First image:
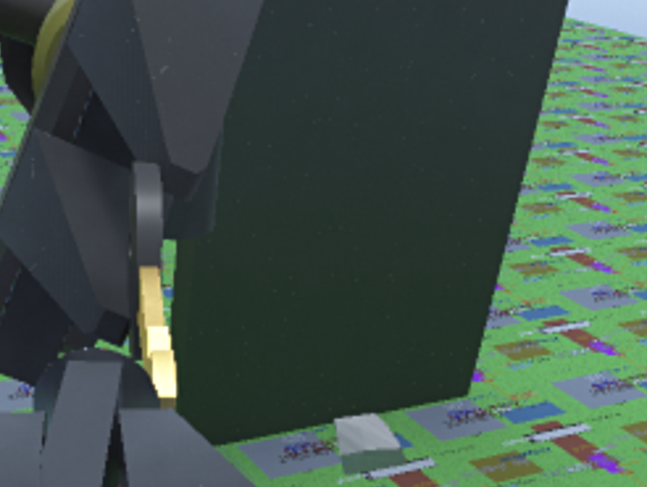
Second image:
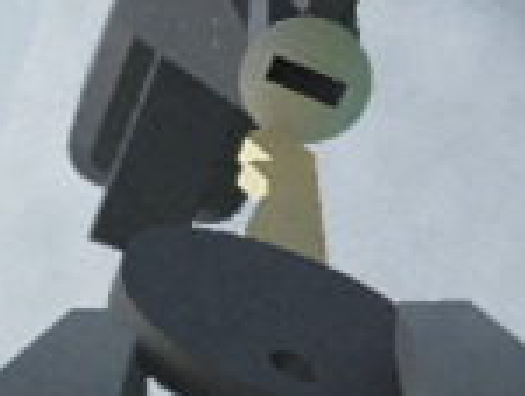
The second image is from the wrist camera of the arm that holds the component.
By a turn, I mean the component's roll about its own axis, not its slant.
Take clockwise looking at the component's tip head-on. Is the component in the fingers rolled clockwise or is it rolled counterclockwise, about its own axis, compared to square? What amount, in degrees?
23° counterclockwise

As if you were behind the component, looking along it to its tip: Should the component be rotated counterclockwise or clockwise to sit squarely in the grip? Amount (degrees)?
23° counterclockwise
